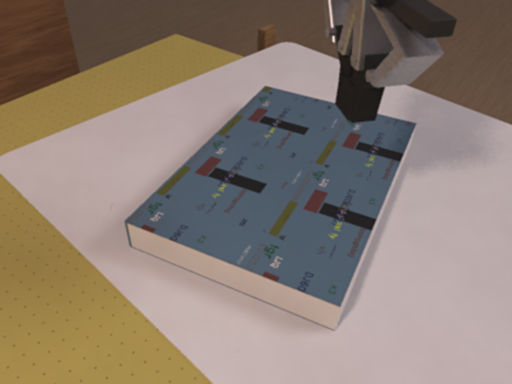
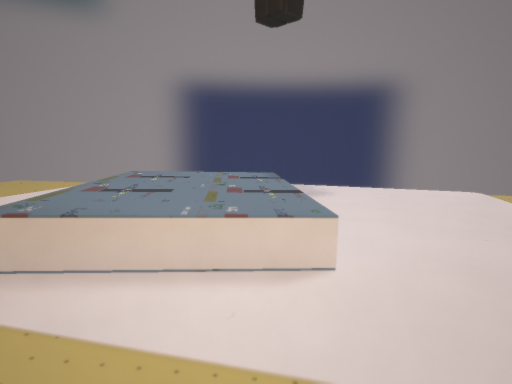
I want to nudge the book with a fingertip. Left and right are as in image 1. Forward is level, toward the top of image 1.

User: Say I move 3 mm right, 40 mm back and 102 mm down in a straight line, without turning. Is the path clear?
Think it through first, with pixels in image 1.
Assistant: Path of the gripper's tip: (355, 110) to (342, 316)
Height above the table: 106 mm to 3 mm
After 90 mm, a finger hits the book at (328, 274).
Answer: No
